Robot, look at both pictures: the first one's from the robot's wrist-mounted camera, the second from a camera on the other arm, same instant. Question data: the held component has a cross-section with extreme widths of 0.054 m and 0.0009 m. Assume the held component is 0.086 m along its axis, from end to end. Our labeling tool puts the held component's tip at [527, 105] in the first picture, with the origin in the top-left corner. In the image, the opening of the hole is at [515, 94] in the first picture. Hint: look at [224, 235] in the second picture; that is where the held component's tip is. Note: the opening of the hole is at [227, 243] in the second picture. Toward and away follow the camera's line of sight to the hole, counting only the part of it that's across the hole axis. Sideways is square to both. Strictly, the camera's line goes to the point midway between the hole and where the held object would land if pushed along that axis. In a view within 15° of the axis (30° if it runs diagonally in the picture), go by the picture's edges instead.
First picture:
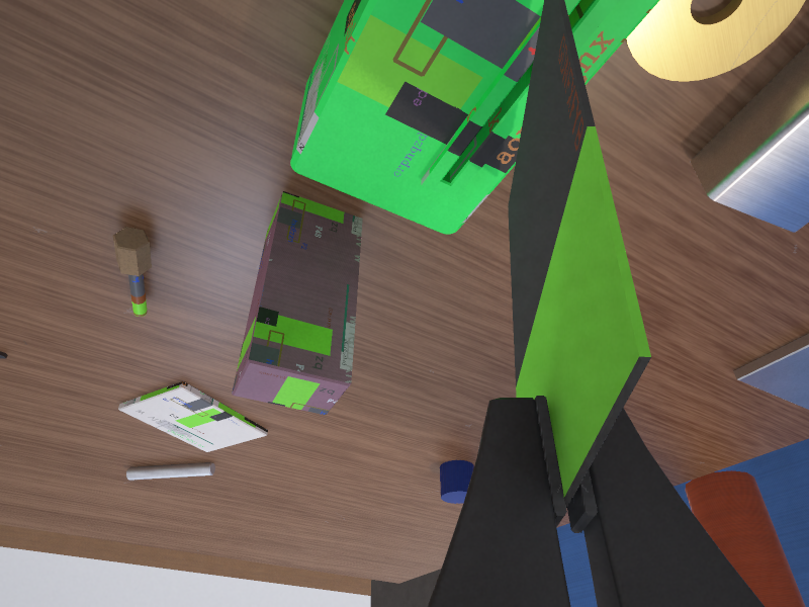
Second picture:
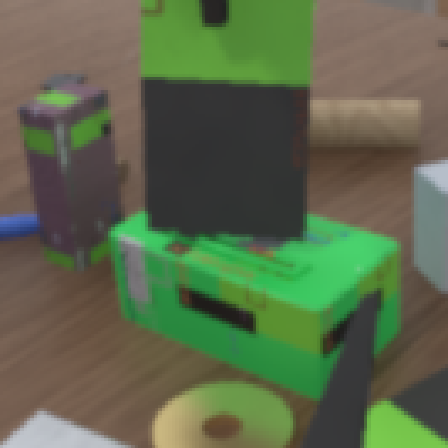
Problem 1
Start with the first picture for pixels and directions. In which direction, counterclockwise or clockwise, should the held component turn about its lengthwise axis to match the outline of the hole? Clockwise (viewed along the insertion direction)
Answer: clockwise
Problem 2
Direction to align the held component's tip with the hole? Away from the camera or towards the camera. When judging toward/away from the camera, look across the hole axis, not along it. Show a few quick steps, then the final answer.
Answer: The first picture: tip at [527, 105], hole at [515, 94]
The second picture: tip at [224, 235], hole at [227, 243]
Let g be the gap along the axis, d the offset away from the first picture's camera, and s the offset to the right in the first picture
s ≈ 1.9 mm
In the first picture it looks 2.8 mm out along the axis: 0.54 g + 0.84 d - 0.01 s = 2.8
In the second picture it looks 2.5 mm out along the axis: 0.87 g - 0.06 d - 0.49 s = 2.5
Solving: g = 4.0 mm, d = 0.8 mm
So: towards
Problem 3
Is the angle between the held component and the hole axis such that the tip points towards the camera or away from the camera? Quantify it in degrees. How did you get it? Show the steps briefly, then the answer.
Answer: If it were straight, the held component would be seen about 34° from end-on
It's seen about 29° from end-on
Its back end leans 34 - 29 = 5° towards the camera, so its tip points away from the camera
So: away, 5 degrees
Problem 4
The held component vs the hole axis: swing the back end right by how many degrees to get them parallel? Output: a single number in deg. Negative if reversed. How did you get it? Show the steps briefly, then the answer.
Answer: Tip at [527, 105]
50 mm back along its center line: [544, 272]
If it were straight, that would be at [570, 285]
The difference has a component of 22.3 px left
At about 6.68 px/mm, that's 22.3 / 6.68 = 3.3 mm
Its back end leans asin(3.3 / 50) = 4° that way, so its tip points right
So: 4
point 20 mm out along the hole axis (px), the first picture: [528, 151]
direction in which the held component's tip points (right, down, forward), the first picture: [0.09, -0.75, 0.66]
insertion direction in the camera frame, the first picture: [0.00, -0.79, 0.62]
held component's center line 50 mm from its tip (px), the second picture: [224, 91]
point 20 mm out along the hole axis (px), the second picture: [222, 190]
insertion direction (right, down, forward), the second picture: [-0.03, 0.88, 0.48]
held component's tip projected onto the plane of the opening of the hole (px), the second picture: [225, 246]
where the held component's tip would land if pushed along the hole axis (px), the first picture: [525, 94]
